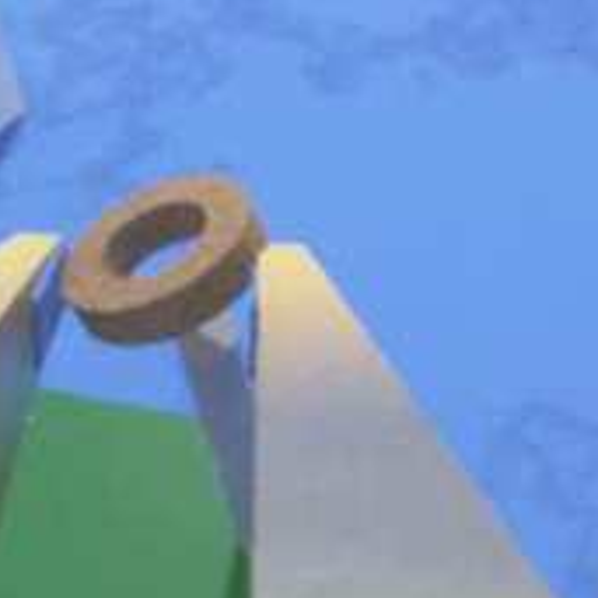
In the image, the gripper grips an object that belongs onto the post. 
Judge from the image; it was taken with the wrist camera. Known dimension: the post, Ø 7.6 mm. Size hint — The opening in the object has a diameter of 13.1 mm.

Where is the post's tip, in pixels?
(205, 333)
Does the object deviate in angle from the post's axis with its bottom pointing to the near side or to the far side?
near side
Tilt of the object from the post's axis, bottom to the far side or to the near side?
near side
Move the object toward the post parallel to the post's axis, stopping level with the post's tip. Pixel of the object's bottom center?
(190, 333)
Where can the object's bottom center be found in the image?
(174, 277)
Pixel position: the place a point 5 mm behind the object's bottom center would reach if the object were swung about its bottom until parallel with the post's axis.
(165, 248)
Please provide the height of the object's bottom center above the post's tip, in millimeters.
11 mm
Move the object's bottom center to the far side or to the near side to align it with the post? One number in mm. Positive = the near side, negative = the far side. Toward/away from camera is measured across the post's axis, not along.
1
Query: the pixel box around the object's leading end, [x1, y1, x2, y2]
[82, 211, 269, 349]
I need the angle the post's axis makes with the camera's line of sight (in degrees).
38°
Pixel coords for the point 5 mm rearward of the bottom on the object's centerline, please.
(155, 243)
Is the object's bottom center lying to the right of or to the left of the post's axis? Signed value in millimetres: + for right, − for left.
-2
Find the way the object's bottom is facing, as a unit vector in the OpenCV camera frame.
[0.38, 0.73, 0.57]
